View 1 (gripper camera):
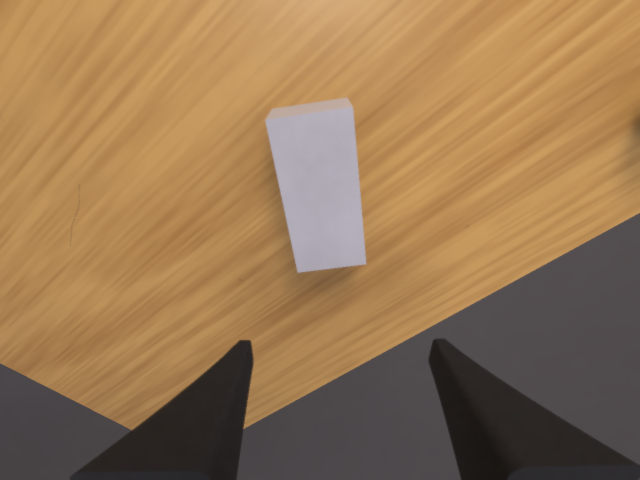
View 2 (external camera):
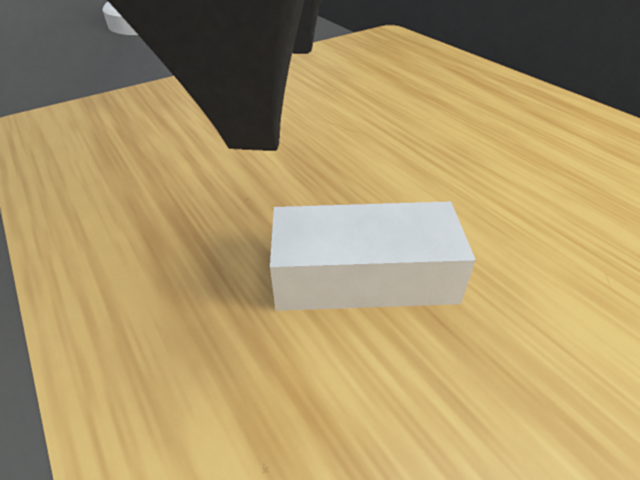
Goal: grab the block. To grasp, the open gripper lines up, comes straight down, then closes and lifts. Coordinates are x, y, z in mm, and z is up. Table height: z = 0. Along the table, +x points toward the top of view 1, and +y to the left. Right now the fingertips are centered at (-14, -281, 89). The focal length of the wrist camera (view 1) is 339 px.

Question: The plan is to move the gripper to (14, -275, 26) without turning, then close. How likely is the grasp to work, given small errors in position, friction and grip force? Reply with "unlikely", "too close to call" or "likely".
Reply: too close to call

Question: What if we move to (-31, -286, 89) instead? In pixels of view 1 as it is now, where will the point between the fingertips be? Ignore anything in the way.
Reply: (353, 379)

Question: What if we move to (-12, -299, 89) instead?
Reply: (393, 344)

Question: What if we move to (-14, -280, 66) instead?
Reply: (336, 307)

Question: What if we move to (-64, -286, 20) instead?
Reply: (340, 318)
